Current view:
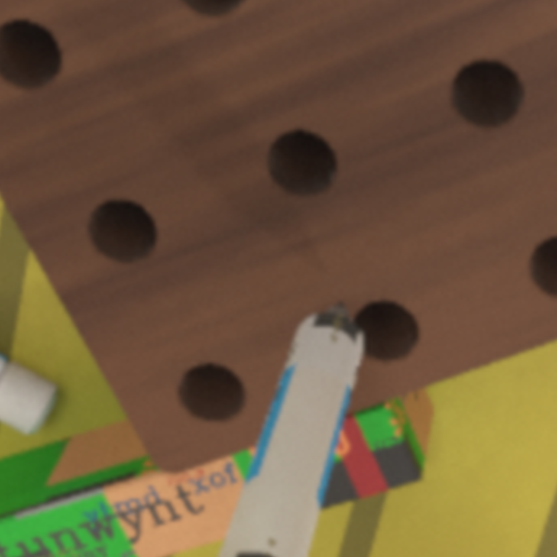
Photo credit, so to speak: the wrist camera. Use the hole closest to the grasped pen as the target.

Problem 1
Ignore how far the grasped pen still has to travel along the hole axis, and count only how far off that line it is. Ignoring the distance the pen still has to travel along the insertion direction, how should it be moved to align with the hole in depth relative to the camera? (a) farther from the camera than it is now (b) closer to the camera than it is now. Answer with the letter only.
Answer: a
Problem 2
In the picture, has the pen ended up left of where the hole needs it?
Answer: Yes
